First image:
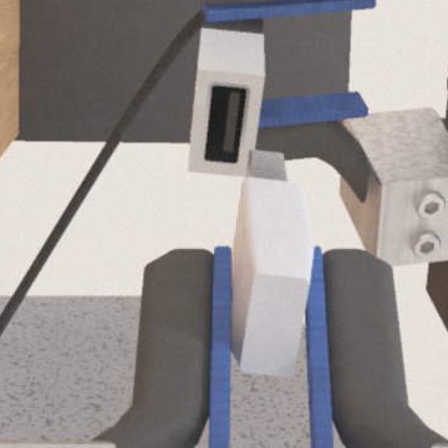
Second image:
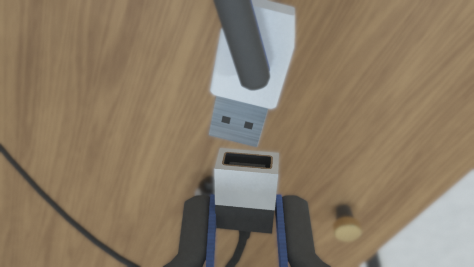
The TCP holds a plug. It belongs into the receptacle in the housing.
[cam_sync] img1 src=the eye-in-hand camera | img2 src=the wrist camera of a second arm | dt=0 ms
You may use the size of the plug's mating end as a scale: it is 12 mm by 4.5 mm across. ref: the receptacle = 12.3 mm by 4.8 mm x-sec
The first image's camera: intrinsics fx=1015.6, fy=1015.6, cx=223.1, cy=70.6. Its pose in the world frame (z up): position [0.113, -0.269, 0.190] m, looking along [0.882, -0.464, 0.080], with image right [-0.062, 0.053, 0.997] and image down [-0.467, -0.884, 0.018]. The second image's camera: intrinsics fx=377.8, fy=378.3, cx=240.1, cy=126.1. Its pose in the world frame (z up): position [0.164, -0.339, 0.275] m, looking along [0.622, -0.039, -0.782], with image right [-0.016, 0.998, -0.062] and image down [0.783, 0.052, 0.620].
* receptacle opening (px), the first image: [225, 125]
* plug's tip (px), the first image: [260, 192]
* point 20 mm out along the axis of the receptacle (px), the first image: [221, 209]
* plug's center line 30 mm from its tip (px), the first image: [273, 313]
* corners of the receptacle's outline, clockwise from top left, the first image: [212, 84], [247, 88], [237, 163], [203, 160]
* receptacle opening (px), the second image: [247, 160]
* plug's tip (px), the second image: [234, 136]
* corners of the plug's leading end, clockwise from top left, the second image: [211, 125], [259, 137], [257, 148], [207, 135]
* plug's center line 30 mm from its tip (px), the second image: [263, 16]
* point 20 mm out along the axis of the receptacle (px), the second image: [250, 94]
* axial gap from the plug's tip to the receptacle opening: 11.1 mm
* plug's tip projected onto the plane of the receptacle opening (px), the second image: [233, 171]
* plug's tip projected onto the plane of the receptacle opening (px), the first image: [259, 147]
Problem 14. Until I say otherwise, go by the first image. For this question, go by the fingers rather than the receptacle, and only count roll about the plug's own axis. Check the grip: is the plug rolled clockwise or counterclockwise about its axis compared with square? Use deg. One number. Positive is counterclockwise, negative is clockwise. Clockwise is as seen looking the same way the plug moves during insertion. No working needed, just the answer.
-8
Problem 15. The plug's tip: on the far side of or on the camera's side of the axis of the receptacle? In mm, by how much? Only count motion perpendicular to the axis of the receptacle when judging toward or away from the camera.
far side, 3.7 mm
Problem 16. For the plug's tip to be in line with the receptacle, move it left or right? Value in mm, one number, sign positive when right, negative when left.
-4.8
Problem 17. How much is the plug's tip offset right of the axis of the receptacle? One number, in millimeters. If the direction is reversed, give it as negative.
4.8
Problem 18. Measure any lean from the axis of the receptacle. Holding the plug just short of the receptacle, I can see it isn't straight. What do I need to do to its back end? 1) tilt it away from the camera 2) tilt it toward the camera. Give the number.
1
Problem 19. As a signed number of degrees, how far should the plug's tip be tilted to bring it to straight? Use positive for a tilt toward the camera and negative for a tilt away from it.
+10°
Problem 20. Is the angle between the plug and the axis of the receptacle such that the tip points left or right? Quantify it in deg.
left, 2°
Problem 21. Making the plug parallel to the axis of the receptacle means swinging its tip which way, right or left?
right
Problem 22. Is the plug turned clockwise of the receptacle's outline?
Yes.
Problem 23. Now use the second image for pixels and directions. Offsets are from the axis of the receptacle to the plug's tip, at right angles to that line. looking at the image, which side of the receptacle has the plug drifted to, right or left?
left
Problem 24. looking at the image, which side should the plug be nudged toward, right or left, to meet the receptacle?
right
